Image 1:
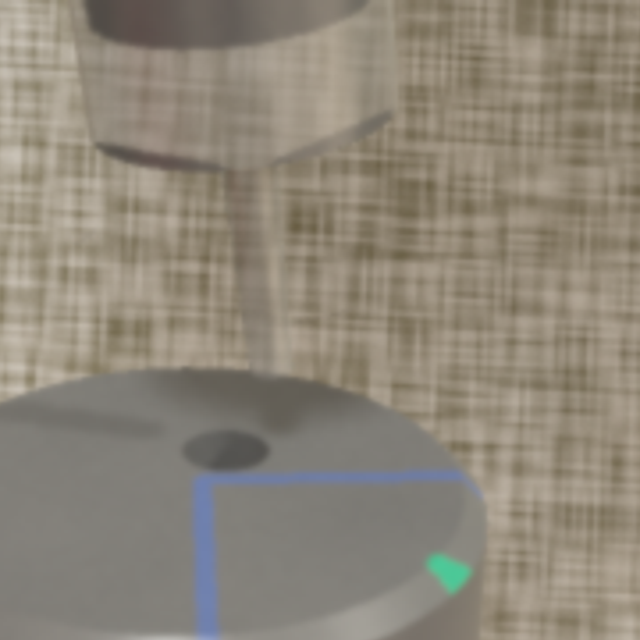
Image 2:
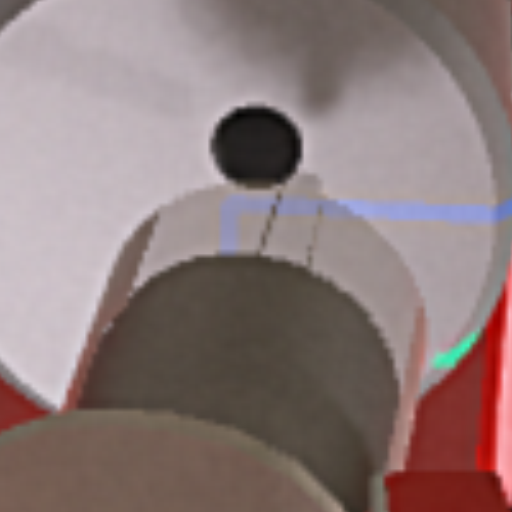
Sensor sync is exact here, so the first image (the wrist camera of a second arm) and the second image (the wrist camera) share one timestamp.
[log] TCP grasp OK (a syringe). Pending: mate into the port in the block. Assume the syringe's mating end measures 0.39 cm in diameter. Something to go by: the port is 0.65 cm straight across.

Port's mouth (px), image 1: (225, 450)
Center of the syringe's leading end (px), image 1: (271, 369)
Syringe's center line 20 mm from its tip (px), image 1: (239, 80)
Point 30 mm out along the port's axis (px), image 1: (218, 19)
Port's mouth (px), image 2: (256, 147)
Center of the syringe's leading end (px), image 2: (302, 192)
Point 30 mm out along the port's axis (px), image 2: (235, 382)
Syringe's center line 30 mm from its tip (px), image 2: (236, 432)
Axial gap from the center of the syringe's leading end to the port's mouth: 6.2 mm
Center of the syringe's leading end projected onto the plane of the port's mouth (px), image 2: (305, 148)
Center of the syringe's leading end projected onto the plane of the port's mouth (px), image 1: (271, 449)
